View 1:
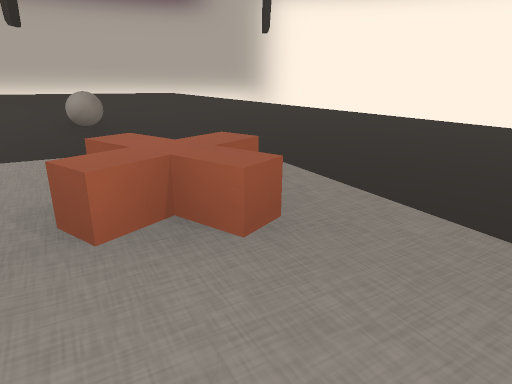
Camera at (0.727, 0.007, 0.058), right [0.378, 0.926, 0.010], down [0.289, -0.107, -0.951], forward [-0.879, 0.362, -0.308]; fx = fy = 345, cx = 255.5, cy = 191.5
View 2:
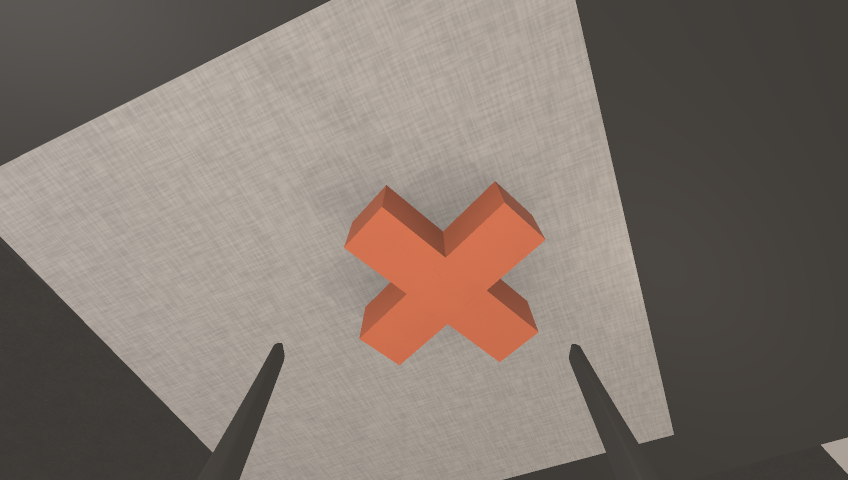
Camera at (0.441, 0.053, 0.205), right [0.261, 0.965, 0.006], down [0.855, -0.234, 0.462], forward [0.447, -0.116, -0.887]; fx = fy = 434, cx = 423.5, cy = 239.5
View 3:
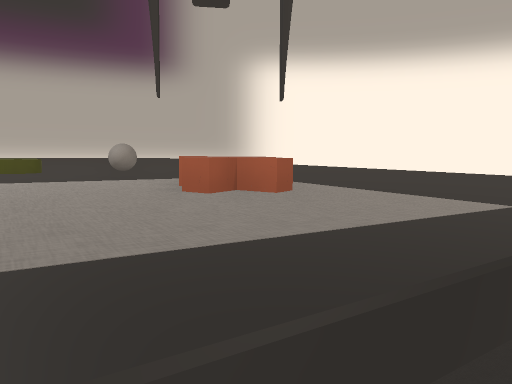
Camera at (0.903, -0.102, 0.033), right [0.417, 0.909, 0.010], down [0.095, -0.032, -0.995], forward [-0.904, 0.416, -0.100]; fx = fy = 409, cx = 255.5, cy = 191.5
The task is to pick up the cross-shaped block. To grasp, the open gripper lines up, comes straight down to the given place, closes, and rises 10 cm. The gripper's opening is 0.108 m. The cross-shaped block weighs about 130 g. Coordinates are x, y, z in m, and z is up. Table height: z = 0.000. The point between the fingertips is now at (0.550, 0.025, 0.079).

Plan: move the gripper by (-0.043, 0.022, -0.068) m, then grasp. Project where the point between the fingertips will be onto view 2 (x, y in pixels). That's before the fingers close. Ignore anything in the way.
(446, 173)

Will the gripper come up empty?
Yes.
